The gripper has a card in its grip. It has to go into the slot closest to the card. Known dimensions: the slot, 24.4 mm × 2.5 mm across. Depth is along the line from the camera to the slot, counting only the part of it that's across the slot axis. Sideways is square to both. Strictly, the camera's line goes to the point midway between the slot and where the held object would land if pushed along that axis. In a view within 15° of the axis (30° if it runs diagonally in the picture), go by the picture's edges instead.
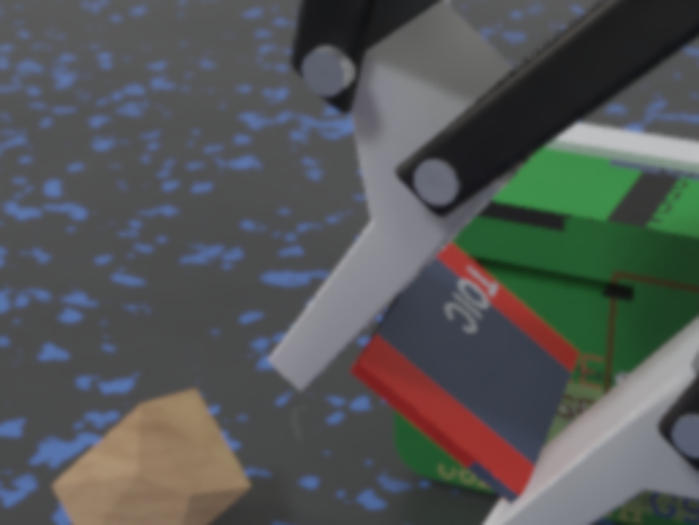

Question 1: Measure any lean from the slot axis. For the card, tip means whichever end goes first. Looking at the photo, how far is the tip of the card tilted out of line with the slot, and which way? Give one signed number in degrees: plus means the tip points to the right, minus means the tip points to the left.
-7°
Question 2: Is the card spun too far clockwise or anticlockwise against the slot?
clockwise
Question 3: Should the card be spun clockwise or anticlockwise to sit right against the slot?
anticlockwise
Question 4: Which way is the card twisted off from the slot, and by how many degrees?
Clockwise, 39°
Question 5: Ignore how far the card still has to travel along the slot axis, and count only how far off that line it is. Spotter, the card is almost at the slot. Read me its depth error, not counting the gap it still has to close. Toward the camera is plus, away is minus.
+4 mm
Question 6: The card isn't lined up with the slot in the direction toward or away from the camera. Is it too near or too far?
Too near
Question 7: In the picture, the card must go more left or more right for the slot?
More right
